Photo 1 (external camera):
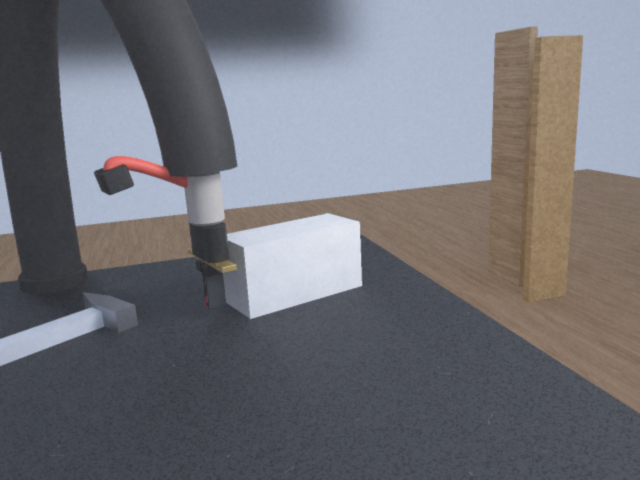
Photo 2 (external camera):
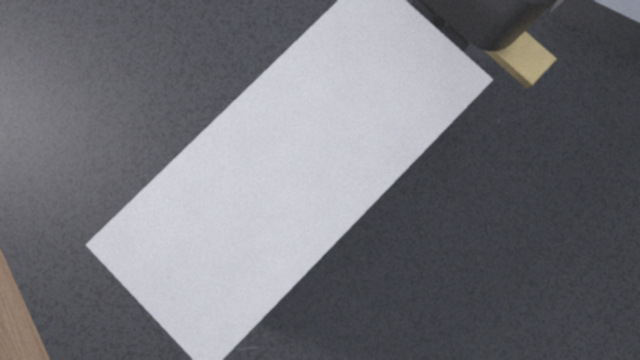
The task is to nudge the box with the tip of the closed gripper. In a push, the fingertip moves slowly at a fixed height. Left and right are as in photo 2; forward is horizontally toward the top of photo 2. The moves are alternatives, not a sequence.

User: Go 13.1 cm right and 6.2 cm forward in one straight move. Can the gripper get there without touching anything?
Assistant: No

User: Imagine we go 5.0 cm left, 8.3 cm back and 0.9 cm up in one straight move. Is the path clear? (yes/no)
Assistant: no

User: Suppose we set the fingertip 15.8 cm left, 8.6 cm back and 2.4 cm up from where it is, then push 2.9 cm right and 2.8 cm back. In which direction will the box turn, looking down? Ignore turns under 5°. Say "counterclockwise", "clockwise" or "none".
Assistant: counterclockwise

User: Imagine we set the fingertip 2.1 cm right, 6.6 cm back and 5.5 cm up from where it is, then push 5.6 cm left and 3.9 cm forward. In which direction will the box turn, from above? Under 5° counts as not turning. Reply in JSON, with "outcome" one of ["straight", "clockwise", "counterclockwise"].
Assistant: {"outcome": "counterclockwise"}
